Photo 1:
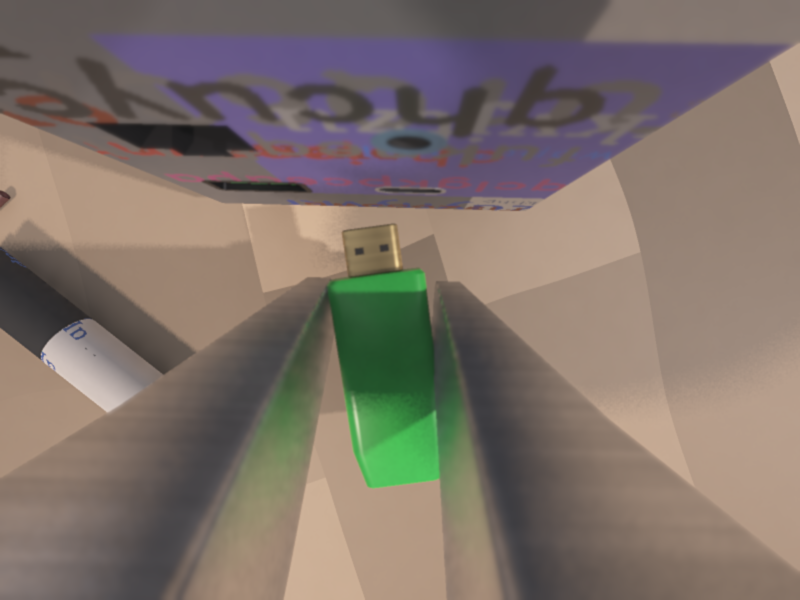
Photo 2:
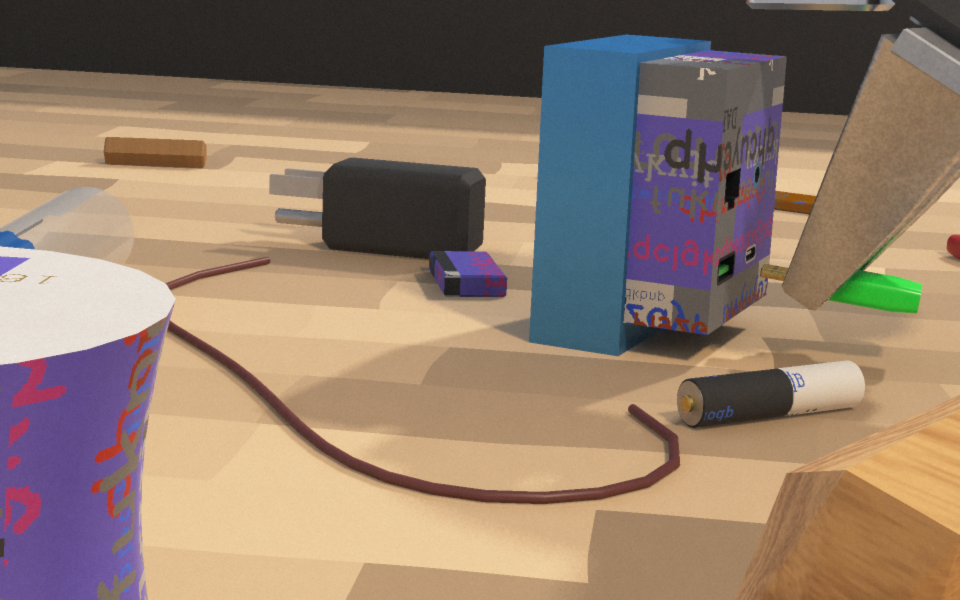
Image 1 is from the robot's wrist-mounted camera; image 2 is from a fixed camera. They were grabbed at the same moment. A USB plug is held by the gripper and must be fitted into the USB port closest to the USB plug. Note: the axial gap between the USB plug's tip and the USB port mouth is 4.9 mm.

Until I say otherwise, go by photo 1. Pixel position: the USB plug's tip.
[369, 227]

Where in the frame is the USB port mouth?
[410, 190]

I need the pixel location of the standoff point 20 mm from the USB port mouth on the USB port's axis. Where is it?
[405, 332]

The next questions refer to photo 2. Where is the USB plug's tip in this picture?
[762, 270]

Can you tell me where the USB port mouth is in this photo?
[750, 253]

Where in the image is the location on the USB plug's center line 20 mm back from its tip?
[841, 284]

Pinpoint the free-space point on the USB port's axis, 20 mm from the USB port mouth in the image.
[827, 263]

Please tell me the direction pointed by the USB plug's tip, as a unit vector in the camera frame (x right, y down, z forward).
[-0.96, -0.18, 0.23]

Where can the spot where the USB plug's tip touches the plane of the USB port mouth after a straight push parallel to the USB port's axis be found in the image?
[743, 267]

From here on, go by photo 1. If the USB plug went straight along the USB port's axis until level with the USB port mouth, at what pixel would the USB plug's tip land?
[370, 193]

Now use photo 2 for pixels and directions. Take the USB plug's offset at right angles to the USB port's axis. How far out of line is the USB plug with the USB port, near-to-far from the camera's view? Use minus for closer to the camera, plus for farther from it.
-5.3 mm

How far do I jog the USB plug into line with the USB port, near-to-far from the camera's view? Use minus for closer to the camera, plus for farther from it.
+5.3 mm

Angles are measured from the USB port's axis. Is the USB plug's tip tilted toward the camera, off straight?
Yes.

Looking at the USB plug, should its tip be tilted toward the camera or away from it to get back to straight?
away

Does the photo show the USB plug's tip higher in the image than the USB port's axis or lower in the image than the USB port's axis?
Lower

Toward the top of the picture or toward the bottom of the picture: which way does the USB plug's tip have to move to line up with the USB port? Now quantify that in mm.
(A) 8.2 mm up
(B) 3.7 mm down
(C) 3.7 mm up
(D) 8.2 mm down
C

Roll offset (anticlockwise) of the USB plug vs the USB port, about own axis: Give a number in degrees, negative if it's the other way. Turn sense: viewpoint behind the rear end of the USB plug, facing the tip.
-2

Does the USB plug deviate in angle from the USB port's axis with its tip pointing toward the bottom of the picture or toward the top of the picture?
Up

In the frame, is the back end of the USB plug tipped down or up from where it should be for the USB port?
down
